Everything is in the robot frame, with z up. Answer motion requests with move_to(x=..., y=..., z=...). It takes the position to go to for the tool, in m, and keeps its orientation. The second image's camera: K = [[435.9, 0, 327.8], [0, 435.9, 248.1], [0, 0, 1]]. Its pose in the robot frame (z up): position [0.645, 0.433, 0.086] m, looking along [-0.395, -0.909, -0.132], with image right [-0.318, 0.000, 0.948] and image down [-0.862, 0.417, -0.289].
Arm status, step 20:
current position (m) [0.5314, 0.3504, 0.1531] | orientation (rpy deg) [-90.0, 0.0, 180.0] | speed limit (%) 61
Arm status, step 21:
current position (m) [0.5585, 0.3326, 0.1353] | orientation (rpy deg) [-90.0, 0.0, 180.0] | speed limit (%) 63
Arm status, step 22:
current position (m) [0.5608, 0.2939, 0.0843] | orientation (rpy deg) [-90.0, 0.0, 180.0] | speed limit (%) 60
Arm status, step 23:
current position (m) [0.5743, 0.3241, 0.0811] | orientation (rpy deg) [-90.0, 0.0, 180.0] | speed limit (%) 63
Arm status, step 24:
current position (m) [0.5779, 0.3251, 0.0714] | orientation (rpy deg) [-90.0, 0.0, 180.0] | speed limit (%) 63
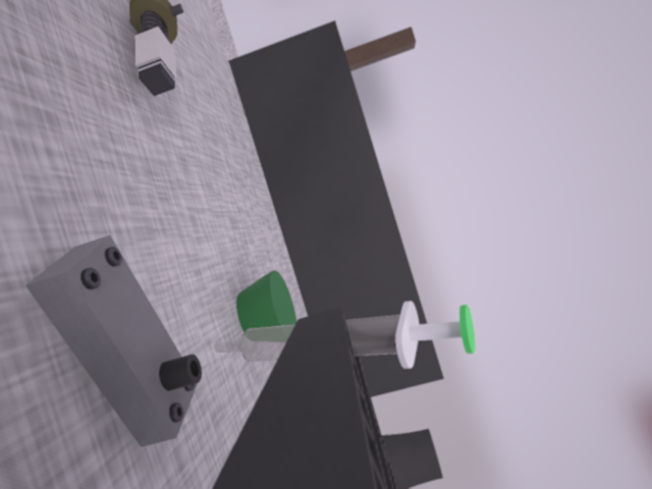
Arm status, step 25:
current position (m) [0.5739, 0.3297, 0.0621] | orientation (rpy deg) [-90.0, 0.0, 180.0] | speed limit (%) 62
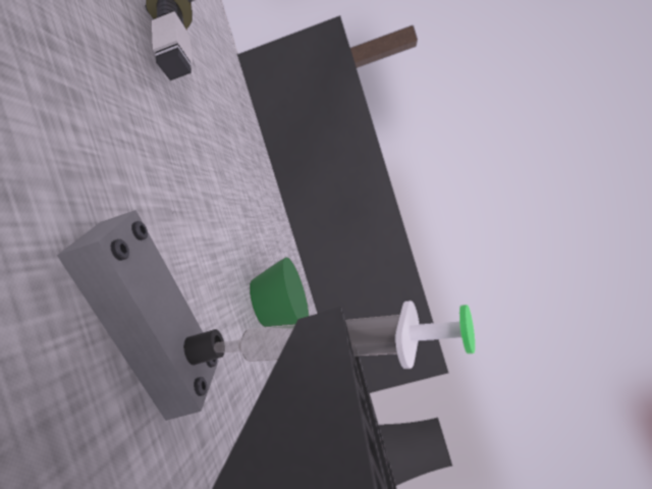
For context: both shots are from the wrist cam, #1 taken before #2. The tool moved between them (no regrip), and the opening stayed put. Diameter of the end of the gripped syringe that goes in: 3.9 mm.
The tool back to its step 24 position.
move_to(x=0.5779, y=0.3251, z=0.0714)
